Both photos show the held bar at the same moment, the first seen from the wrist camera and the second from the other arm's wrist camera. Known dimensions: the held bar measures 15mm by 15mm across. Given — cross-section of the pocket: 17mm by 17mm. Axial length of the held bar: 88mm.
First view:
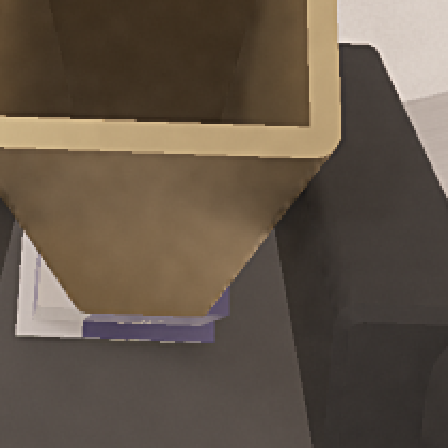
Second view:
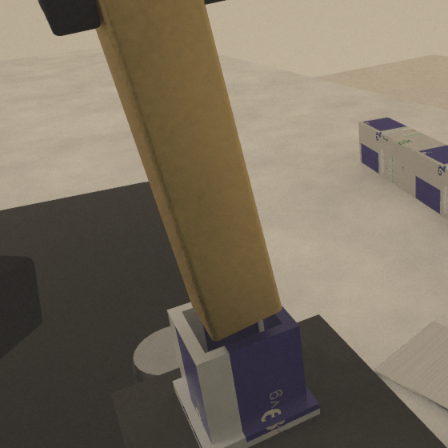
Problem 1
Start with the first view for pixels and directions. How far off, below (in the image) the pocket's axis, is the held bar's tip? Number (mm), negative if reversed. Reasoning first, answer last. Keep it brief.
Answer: Tip at (143, 245), pocket at (137, 212)
Gap along the axis ≈ 5.1 mm
Pushed straight in, it lands at (138, 250)
Its miss has a component of 38.3 px down in the image
Scale that way ≈ 8.71 px/mm
Offset = 38.3 / 8.71 = 4.4 mm
Answer: +4.4
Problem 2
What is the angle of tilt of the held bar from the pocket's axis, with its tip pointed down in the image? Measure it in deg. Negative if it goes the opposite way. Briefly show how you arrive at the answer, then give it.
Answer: Tip at (143, 245)
50 mm back along its center line: (146, 156)
If it were straight, that would be at (225, 156)
The difference has a component of 0.1 px down in the image
At about 13.87 px/mm, that's 0.1 / 13.87 = 0.0 mm
Its tail end leans asin(0.0 / 50) = 0° that way
Answer: 0
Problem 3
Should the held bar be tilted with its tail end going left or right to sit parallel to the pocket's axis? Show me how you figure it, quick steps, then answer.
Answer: Tip at (143, 245)
50 mm back along its center line: (146, 156)
If it were straight, that would be at (225, 156)
The difference has a component of 78.1 px left
At about 13.69 px/mm, that's 78.1 / 13.69 = 5.7 mm
Its tail end leans asin(5.7 / 50) = 7° that way, so its tip points right
Answer: Right
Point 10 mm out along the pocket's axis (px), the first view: (147, 198)
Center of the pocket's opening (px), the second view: (231, 317)
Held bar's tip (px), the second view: (236, 307)
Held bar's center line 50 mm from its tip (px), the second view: (164, 69)
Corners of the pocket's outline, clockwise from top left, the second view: (181, 311), (253, 287), (283, 323), (204, 353)
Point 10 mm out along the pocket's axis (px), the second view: (224, 278)
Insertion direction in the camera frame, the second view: [0.05, 0.91, 0.42]
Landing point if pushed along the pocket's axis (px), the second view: (239, 327)
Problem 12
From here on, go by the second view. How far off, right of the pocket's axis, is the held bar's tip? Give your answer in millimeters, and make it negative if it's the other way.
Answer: +1.4
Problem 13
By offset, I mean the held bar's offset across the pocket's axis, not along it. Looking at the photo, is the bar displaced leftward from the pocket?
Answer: No
